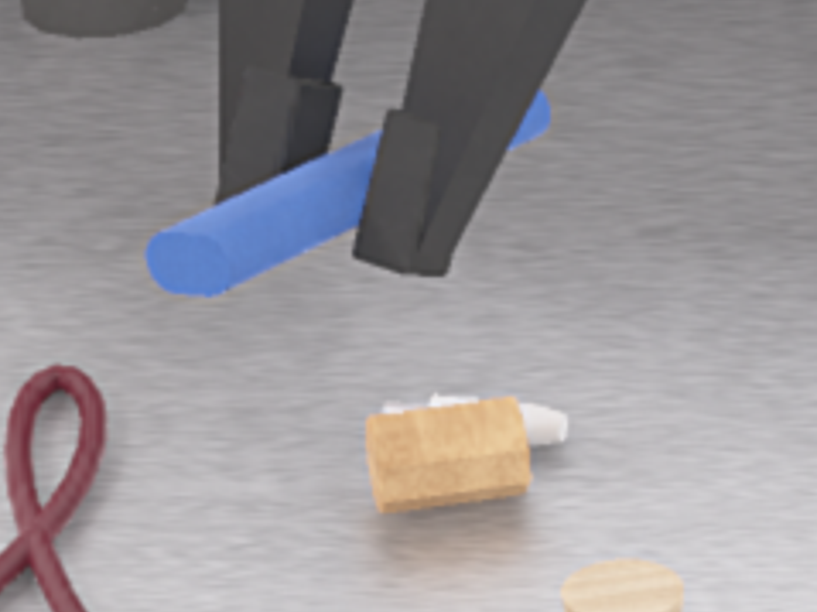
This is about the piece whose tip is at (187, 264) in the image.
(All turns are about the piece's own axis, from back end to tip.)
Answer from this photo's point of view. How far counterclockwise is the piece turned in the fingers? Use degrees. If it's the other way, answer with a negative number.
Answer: +12.6
